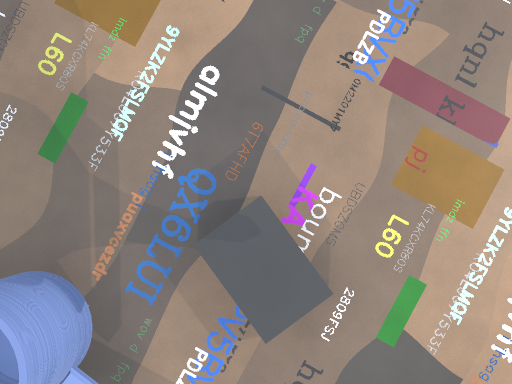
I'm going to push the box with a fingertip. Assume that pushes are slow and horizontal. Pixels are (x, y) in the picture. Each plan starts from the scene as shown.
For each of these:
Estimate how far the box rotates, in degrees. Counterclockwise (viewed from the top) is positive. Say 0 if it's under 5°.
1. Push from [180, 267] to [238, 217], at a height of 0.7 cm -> -46
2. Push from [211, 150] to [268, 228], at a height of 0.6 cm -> -17
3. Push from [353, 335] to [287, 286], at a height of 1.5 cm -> 0
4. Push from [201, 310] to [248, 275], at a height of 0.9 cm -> 0
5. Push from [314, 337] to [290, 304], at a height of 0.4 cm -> 0
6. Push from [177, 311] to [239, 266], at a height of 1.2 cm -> -12
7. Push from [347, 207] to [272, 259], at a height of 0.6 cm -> 0
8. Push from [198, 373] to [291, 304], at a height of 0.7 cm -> 41
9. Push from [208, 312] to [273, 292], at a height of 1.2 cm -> 30
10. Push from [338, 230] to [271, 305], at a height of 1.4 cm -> -41
